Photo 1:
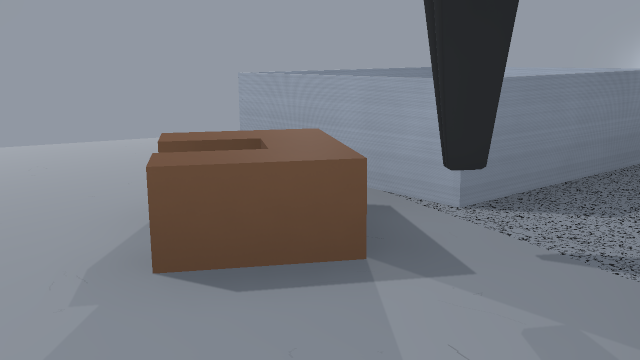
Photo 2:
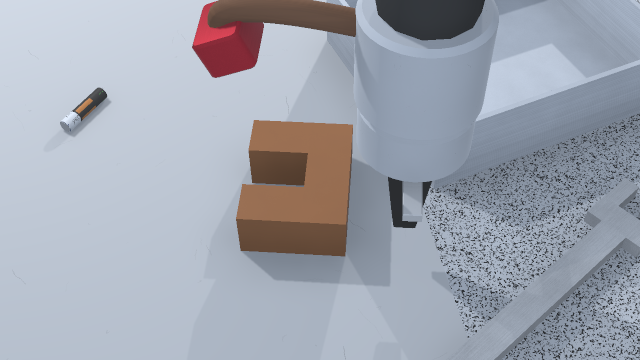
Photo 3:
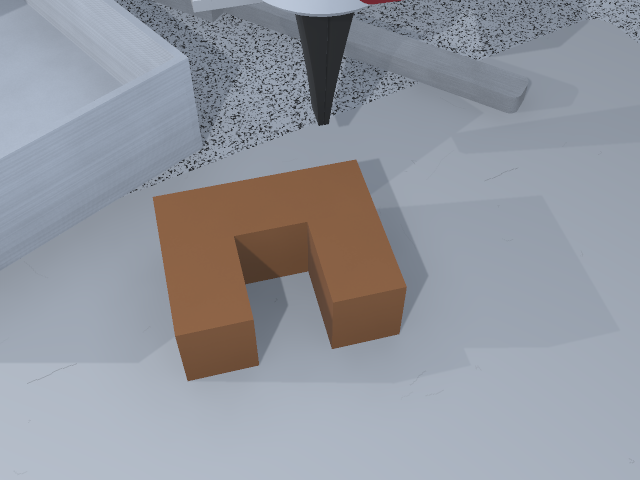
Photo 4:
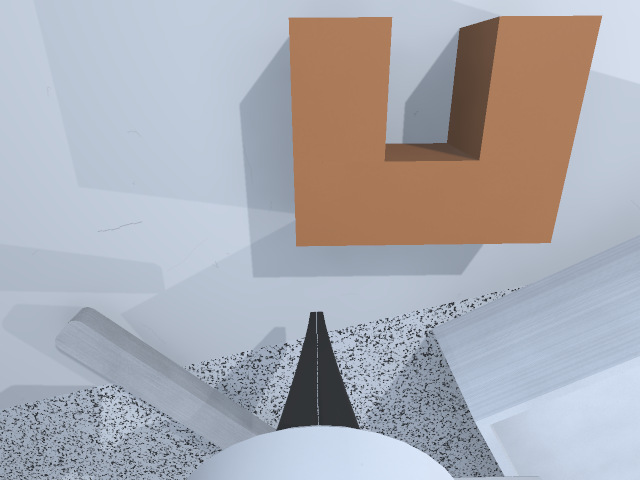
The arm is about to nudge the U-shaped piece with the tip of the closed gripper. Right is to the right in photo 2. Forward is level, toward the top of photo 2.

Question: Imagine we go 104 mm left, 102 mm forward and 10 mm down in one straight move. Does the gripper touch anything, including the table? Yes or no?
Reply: Yes
